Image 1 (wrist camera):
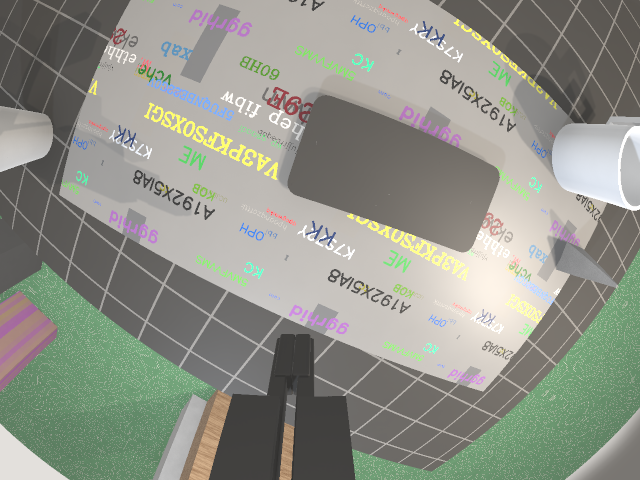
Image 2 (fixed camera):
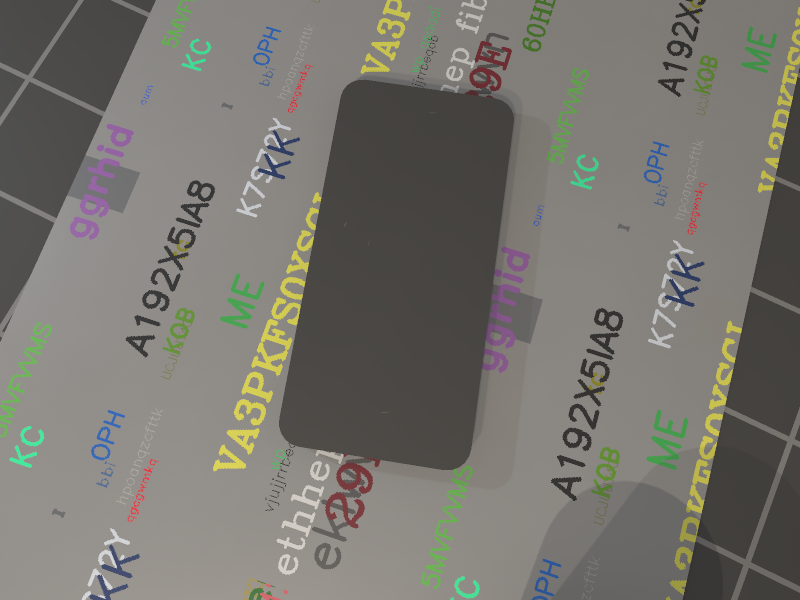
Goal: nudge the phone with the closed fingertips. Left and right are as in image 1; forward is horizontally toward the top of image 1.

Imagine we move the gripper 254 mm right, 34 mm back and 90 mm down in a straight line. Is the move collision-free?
Yes
